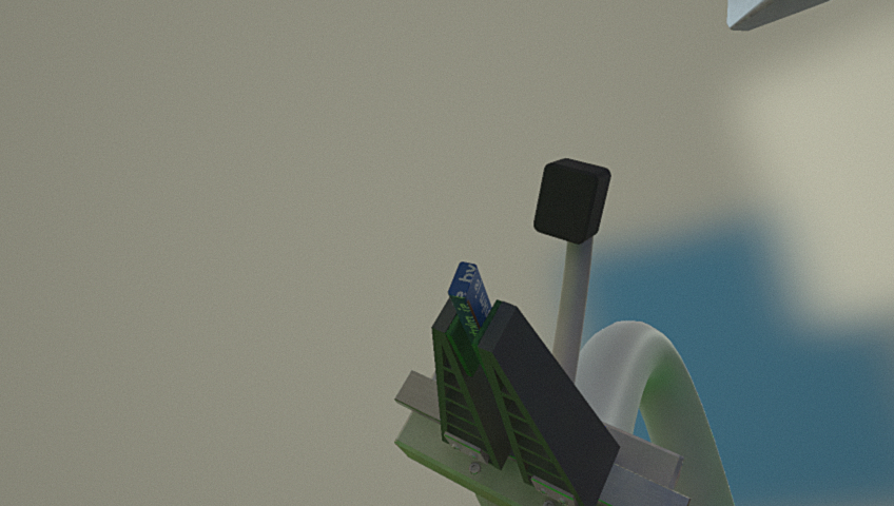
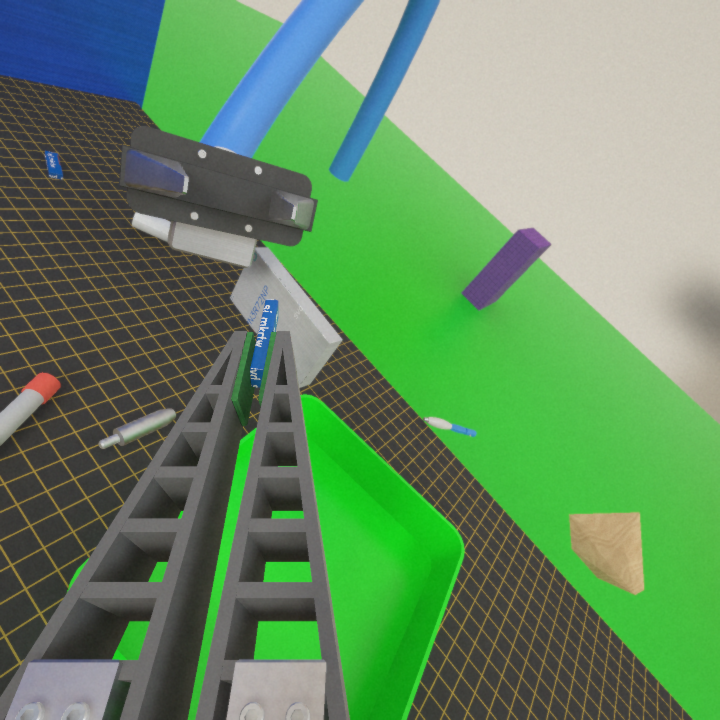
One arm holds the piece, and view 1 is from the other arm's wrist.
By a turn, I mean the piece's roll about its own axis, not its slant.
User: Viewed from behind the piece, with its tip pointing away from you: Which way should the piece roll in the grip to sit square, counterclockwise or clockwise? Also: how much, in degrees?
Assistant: 9° counterclockwise
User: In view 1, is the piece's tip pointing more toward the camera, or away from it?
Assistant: toward
